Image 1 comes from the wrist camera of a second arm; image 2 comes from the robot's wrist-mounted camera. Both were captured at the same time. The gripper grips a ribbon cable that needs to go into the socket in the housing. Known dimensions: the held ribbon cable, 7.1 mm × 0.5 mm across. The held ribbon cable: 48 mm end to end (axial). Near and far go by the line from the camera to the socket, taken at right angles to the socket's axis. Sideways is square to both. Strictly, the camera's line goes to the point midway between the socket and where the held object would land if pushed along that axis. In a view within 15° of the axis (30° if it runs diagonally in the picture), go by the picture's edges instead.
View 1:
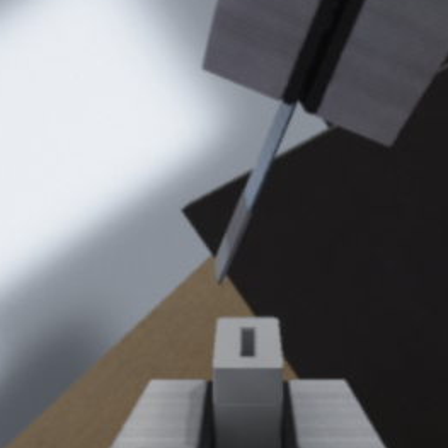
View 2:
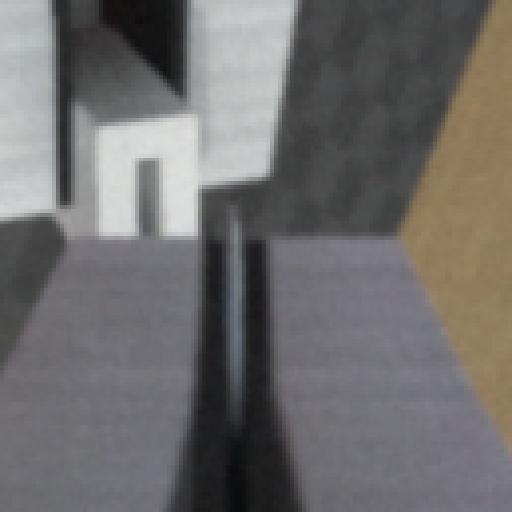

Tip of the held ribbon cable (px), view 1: (218,271)
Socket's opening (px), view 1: (247,341)
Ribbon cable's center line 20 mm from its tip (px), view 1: (279,124)
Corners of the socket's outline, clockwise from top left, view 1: (241,327), (254,327), (255,355), (240,355)
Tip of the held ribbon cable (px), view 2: (236,246)
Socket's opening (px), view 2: (149,205)
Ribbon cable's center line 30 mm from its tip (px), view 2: (233,448)
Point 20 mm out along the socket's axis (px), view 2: (239,320)
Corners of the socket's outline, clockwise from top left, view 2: (138,160), (159,157), (160,248), (139,252)
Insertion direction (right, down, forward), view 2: [-0.38, -0.31, 0.87]
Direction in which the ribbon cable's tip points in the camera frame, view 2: [-0.01, -0.26, 0.97]
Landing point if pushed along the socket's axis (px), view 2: (192,195)
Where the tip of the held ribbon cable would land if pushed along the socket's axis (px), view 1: (219,341)

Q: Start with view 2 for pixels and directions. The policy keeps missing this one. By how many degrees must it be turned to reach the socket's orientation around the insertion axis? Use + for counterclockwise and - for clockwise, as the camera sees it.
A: -5.8°

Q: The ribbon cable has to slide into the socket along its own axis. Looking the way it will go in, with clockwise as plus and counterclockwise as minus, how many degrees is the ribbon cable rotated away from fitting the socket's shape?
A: -5.8°

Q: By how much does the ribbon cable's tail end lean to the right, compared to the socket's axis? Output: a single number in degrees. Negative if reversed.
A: -15.4

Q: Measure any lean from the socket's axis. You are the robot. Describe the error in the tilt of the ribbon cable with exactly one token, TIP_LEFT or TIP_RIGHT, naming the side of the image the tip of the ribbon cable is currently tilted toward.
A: TIP_RIGHT

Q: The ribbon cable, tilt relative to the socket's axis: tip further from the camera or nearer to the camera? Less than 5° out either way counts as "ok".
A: Further

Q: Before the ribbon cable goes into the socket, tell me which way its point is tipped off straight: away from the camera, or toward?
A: Away

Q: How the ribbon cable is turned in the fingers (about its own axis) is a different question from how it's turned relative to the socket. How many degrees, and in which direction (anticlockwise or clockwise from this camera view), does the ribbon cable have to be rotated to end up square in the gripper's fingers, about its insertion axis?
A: 6.3°, clockwise

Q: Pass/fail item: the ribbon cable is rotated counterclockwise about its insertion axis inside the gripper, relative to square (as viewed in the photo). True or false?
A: True

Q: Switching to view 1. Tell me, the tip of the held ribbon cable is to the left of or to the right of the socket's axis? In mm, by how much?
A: Left, 3.8 mm
